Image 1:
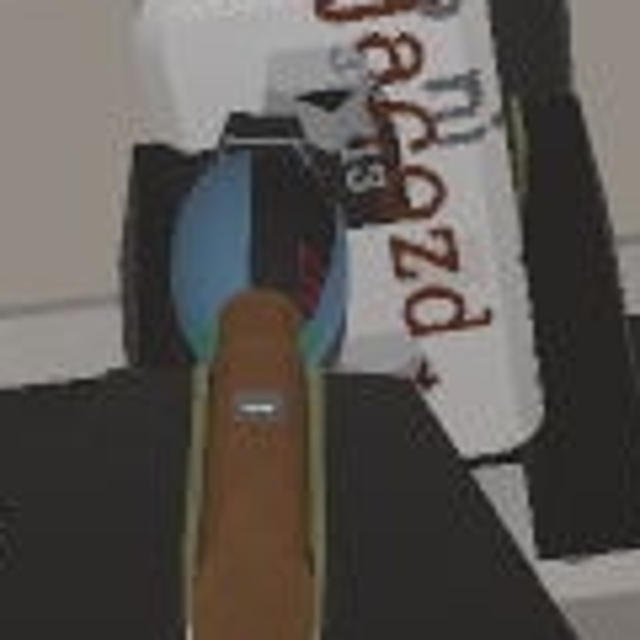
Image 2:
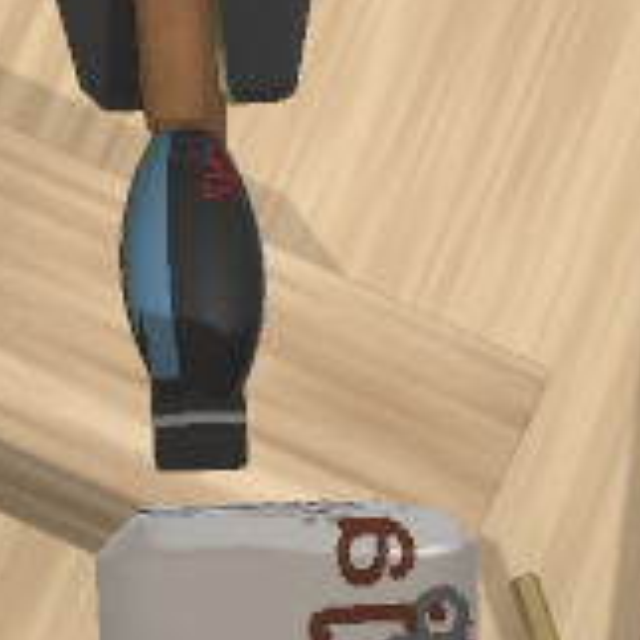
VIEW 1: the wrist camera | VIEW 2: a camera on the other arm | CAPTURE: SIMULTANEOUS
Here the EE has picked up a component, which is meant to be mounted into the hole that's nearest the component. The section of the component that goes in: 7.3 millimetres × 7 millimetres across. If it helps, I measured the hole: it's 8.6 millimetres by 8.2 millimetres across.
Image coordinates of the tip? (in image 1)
(263, 153)

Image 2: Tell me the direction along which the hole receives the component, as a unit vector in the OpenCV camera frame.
[0.03, 0.99, 0.14]

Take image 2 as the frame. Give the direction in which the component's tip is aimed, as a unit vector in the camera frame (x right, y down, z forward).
[0.04, 0.99, 0.10]

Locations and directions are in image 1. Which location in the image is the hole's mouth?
(322, 97)

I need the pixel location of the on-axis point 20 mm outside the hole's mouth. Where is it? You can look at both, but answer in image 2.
(248, 246)

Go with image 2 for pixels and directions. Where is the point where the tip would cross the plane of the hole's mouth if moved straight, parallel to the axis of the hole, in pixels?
(206, 507)

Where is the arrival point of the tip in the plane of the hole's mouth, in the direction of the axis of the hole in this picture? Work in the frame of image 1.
(263, 129)

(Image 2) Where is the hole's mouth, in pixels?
(259, 504)

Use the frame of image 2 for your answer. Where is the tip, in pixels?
(204, 469)

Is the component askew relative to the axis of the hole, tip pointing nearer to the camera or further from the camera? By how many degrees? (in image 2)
Nearer, 2°

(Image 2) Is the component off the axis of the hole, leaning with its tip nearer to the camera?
Yes

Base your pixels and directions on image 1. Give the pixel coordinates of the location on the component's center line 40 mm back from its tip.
(254, 573)

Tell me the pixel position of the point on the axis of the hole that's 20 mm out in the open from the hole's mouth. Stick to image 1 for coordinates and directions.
(329, 280)

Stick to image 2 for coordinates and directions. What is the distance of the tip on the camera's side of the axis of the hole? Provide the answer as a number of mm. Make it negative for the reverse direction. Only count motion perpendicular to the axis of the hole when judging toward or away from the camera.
1.9

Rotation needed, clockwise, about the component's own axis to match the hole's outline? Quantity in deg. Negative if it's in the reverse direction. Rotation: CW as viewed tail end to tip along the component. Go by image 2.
-12

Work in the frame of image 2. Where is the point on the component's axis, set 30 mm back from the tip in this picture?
(184, 71)

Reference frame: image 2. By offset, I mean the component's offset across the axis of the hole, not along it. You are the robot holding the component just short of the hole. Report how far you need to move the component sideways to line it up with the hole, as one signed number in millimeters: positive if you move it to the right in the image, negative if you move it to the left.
+4.2 mm

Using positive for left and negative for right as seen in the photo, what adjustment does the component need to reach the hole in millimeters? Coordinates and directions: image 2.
-4.2 mm
